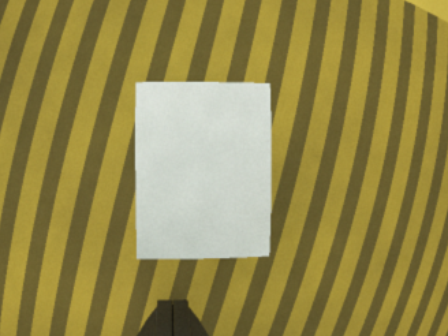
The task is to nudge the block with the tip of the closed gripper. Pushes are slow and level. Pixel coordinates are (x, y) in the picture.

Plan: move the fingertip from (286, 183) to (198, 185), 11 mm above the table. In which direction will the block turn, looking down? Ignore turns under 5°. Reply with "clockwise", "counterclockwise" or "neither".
clockwise
